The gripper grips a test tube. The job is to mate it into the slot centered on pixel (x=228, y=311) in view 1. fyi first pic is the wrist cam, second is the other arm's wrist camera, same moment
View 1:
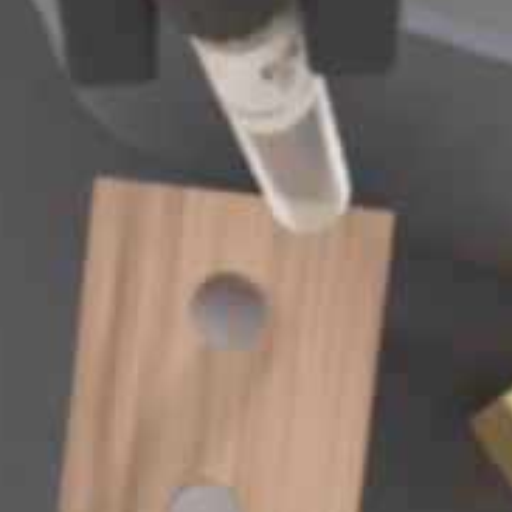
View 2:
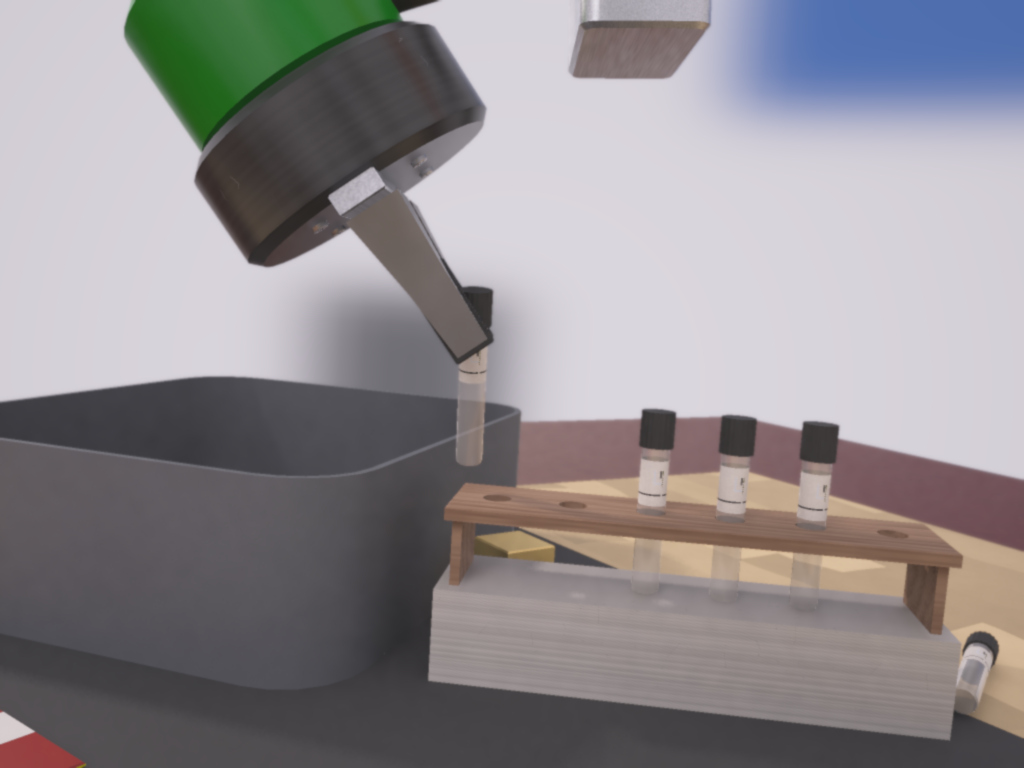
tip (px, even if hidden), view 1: (310, 195)
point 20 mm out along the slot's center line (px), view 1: (227, 260)
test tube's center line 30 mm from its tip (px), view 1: (263, 66)
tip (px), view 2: (468, 461)
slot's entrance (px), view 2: (497, 498)
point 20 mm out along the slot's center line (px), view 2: (501, 434)
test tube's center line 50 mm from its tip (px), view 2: (475, 309)
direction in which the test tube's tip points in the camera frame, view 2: [-0.05, 0.95, 0.30]
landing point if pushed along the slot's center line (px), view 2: (467, 489)
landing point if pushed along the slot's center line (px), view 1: (304, 223)
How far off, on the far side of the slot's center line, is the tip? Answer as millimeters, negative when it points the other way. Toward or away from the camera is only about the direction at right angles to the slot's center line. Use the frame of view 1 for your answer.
11
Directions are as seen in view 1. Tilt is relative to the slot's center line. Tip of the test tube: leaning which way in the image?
Right
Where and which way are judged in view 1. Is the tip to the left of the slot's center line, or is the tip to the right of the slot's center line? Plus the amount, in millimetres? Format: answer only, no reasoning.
right, 8 mm
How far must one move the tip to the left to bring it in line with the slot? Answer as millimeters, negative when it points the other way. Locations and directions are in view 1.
8
